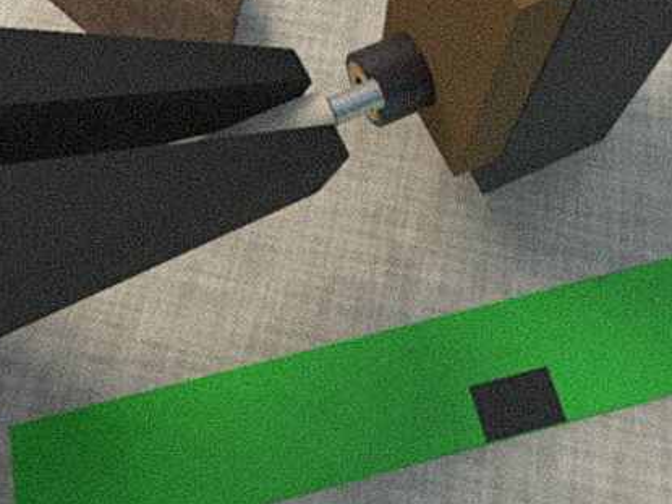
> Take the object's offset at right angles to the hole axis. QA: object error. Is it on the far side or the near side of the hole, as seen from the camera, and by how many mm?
Near side, 13.7 mm
